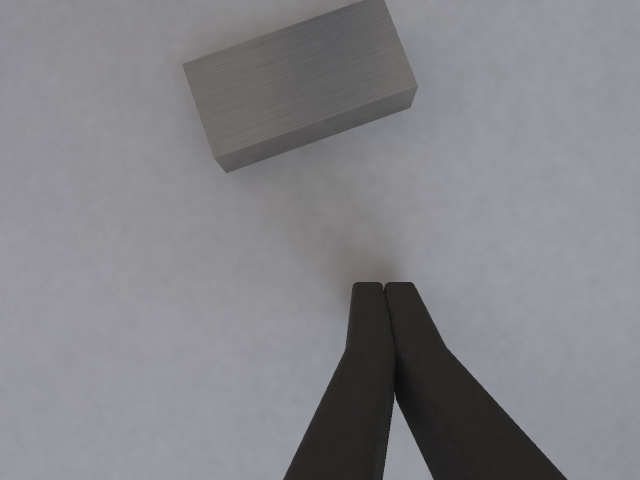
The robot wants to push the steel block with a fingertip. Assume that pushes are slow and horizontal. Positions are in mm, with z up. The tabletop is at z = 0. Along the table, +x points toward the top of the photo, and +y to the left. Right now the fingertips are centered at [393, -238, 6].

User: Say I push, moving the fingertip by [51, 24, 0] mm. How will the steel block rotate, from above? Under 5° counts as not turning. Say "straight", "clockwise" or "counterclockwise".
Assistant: clockwise
